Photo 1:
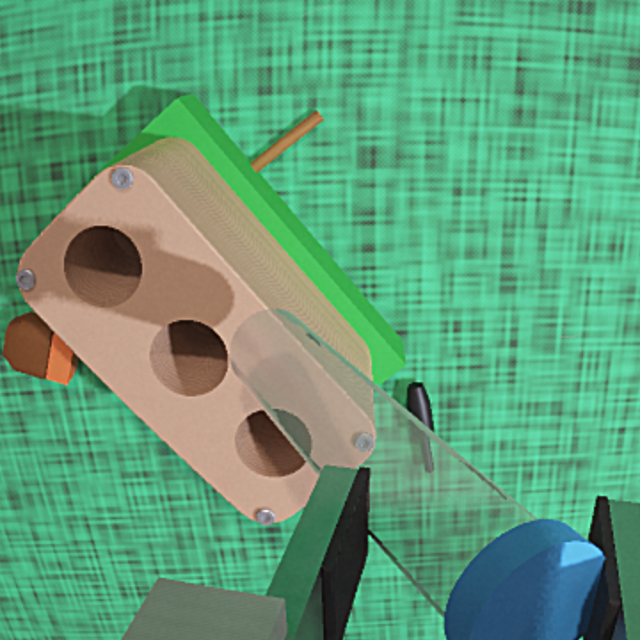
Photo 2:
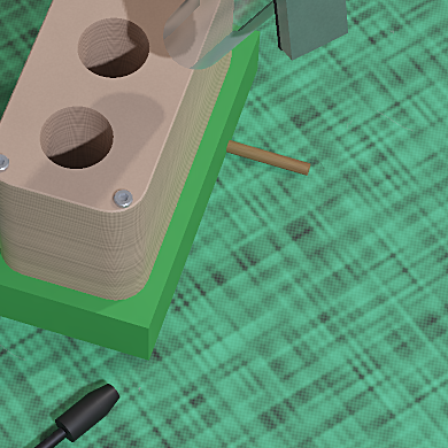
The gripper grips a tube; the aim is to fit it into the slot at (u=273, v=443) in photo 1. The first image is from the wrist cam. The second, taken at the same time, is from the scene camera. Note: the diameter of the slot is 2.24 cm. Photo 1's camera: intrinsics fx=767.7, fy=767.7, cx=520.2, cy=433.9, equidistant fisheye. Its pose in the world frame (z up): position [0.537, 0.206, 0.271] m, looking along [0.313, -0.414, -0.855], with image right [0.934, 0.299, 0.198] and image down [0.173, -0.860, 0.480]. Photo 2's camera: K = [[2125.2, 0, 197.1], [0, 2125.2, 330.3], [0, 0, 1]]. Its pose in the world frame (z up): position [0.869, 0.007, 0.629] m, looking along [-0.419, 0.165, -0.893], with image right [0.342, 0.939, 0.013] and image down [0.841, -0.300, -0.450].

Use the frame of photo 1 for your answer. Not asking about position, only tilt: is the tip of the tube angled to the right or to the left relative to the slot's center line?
Left
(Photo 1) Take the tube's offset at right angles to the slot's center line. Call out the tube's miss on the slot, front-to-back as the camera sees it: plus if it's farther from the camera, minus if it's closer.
-39 mm
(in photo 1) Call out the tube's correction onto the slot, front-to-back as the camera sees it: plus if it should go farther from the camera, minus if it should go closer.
+39 mm
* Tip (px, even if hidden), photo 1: [267, 347]
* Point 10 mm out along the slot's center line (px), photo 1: [270, 461]
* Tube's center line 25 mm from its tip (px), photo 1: [308, 389]
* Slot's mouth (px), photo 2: [76, 137]
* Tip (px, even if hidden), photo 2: [194, 38]
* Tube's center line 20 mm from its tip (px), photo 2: [210, 22]
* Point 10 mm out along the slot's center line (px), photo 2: [75, 119]
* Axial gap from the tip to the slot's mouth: 26 mm
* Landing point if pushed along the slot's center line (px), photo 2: [193, 86]
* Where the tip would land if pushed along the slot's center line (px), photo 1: [277, 309]
